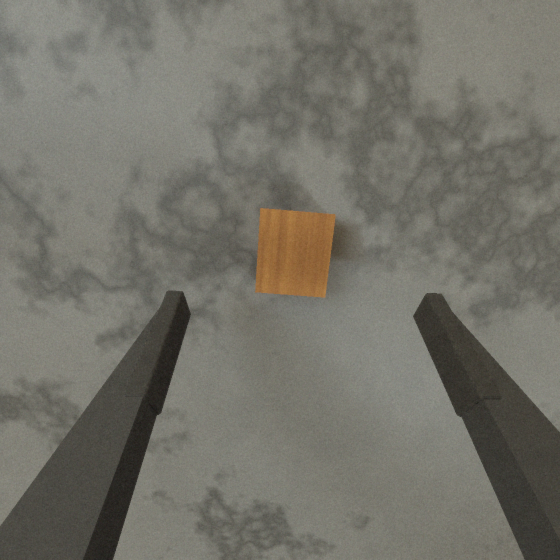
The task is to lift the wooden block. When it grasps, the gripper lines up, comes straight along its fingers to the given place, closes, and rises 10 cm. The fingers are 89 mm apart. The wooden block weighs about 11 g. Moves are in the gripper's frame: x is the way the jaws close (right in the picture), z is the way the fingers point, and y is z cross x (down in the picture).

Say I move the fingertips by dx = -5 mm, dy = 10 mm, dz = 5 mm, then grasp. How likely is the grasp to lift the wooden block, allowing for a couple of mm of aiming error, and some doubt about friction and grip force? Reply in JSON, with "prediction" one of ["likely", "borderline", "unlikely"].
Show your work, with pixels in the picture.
Open fingertips: (183, 309) and (393, 311)
Their height above the table: 20 mm
Way in: clear.
Between the pads: nothing. They close 5 mm short of it.
Answer: {"prediction": "unlikely"}

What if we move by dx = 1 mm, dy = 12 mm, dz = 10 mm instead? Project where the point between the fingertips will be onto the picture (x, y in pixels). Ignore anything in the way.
(302, 305)

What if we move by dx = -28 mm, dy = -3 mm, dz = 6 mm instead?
(232, 286)
